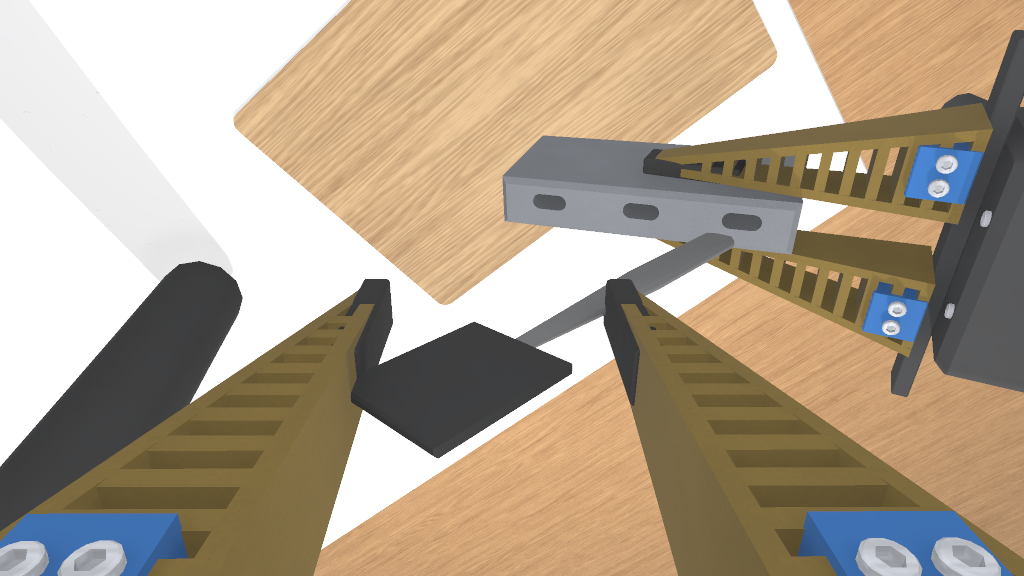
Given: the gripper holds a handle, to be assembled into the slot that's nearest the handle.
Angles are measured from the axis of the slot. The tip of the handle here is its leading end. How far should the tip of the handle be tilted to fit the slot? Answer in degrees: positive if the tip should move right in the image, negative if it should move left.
-22°
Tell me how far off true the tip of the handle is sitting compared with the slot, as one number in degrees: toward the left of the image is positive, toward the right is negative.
-22°
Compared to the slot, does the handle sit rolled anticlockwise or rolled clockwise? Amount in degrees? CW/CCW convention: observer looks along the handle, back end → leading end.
anticlockwise, 2°
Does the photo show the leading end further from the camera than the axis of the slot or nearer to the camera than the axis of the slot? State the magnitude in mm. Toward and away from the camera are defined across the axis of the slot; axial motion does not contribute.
nearer, 0.8 mm
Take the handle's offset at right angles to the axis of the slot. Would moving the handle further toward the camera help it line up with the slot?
No
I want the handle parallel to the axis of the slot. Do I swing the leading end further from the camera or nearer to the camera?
nearer
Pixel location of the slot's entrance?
[741, 222]
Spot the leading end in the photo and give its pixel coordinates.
[723, 237]
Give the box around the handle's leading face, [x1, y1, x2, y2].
[714, 233, 732, 242]
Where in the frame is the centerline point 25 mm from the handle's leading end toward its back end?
[690, 255]
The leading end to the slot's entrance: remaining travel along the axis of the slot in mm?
16.4 mm
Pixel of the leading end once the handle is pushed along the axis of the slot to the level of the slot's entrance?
[726, 219]
